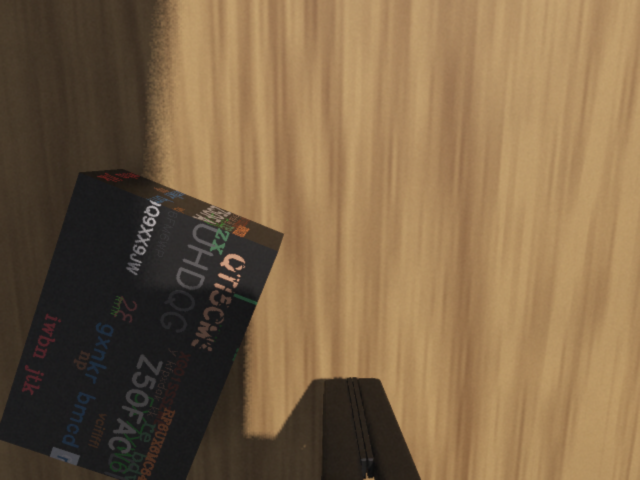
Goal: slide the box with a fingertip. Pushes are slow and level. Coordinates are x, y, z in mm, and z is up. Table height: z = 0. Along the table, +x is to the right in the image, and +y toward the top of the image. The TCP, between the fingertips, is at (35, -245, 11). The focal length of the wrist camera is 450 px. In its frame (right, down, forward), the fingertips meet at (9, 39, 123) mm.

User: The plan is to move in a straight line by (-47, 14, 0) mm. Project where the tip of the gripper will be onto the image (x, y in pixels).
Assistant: (174, 336)

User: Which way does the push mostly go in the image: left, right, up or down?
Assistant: left

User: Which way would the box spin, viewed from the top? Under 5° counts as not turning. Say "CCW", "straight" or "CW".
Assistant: straight

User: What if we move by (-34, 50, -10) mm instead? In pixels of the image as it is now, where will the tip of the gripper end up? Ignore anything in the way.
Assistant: (225, 199)

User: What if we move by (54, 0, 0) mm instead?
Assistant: (548, 382)

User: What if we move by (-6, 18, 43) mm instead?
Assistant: (338, 412)
